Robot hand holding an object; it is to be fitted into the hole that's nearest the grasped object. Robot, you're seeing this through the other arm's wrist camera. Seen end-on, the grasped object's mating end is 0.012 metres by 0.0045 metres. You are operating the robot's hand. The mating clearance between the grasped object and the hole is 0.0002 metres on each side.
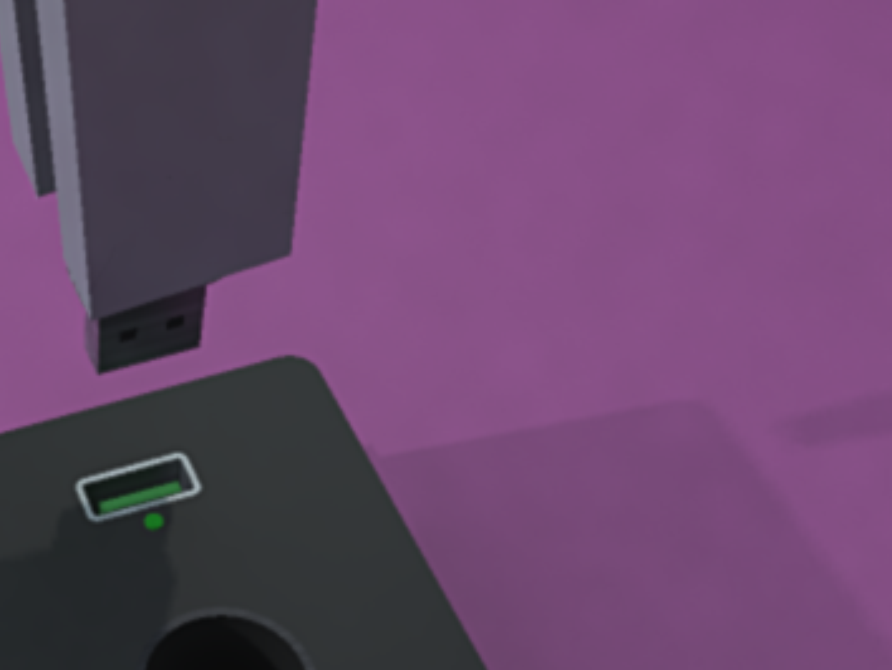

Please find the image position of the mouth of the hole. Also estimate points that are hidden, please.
[137, 487]
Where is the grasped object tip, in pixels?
[142, 347]
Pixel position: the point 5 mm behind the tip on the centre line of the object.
[144, 317]
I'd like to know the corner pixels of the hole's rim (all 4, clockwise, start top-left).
[80, 484], [180, 456], [196, 489], [94, 517]
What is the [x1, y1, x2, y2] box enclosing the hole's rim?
[80, 456, 196, 517]
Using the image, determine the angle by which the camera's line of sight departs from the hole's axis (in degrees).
35 degrees
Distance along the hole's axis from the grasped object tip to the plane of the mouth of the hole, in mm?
15.9 mm
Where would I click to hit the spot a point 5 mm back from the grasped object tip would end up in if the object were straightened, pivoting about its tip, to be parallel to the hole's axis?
[144, 317]
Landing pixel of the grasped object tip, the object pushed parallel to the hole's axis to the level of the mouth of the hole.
[136, 433]
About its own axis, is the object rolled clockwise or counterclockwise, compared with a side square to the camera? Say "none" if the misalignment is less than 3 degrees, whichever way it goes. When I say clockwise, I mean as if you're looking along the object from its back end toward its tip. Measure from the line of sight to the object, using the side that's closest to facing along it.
Counterclockwise
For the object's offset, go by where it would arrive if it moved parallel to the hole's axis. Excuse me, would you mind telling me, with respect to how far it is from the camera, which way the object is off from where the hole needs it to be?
Too far from the camera
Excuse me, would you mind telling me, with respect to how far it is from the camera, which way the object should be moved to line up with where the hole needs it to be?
Nearer the camera
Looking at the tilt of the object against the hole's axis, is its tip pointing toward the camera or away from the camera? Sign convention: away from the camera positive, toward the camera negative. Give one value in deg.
0
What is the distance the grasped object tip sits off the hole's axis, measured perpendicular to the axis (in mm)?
7.7 mm
